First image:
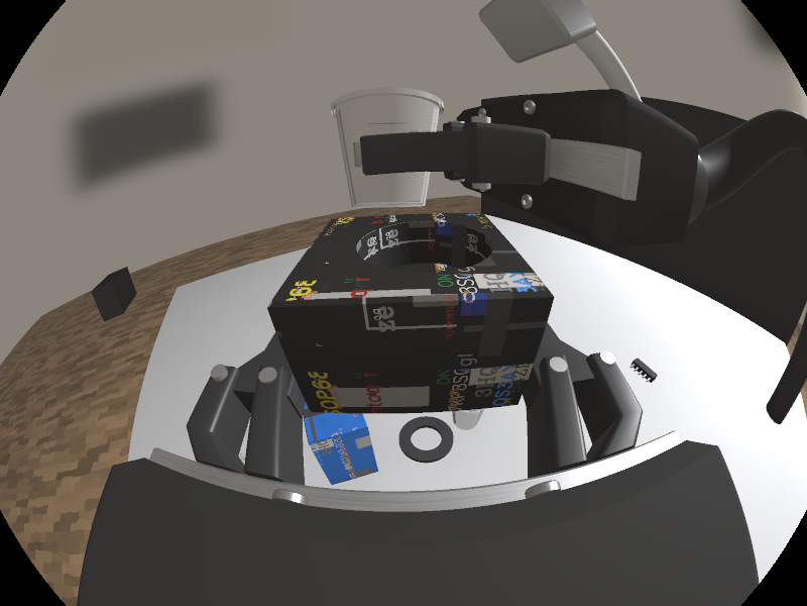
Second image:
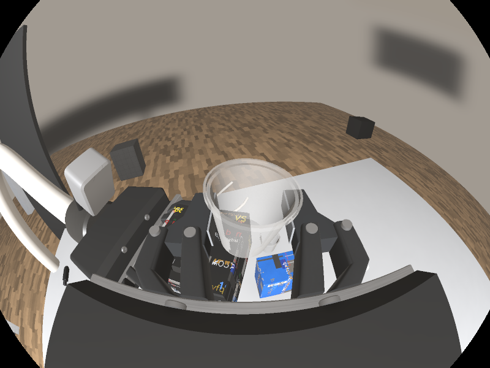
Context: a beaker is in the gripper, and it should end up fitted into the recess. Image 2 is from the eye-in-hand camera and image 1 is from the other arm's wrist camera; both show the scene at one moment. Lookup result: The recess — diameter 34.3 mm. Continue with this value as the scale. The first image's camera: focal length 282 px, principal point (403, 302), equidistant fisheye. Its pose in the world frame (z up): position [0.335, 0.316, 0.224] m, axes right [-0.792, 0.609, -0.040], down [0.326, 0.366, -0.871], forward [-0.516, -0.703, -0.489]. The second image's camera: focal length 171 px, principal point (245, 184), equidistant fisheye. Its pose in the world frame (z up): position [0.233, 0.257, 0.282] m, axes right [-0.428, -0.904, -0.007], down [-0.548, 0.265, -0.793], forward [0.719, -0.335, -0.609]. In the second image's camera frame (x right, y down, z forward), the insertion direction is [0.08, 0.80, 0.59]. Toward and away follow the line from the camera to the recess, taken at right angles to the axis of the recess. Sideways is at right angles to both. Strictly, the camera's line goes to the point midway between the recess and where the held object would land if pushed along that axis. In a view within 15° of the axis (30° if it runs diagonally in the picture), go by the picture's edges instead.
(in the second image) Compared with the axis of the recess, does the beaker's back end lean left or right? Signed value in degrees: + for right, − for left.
+8
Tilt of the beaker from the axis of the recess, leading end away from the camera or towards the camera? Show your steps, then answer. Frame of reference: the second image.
Leading end at (244, 236)
30 mm back along its center line: (252, 196)
If it were straight, that would be at (238, 192)
The difference has a component of 7.3 px towards the camera
At about 1.72 px/mm, that's 7.3 / 1.72 = 4.2 mm
Its back end leans asin(4.2 / 30) = 8° that way, so its leading end points away from the camera
Answer: Away
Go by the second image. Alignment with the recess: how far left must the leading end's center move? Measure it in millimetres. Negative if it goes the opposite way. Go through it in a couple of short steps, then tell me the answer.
Leading end at (244, 236), recess at (189, 245)
Gap along the axis ≈ 2.6 mm
Pushed straight in, it lands at (244, 239)
Its miss has a component of 54.2 px right
Scale that way ≈ 1.84 px/mm
Offset = 54.2 / 1.84 = 29.5 mm
Answer: +29.5
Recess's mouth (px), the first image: (424, 241)
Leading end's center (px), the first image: (388, 205)
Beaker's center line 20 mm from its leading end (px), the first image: (387, 148)
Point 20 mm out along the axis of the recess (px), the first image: (423, 161)
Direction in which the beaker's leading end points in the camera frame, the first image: [0.01, 0.93, 0.38]
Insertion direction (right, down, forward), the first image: [0.04, 0.83, 0.55]
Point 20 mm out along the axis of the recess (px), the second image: (177, 222)
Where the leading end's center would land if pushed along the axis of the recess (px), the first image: (388, 213)
